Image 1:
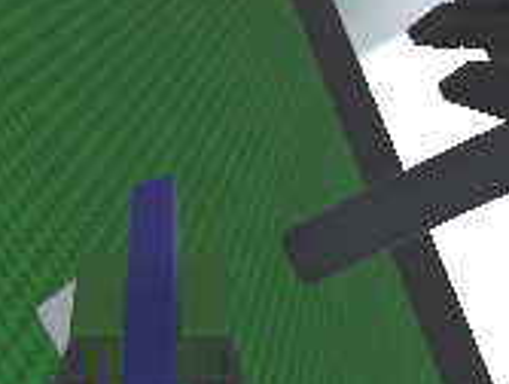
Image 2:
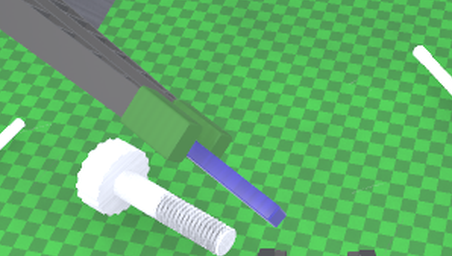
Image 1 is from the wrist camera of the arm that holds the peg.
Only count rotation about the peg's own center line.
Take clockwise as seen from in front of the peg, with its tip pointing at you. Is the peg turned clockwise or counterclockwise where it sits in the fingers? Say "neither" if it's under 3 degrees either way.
clockwise

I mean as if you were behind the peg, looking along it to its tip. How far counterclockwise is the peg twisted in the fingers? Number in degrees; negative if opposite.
15

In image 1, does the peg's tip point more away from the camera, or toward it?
away

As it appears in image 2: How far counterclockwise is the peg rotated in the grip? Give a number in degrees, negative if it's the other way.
-15
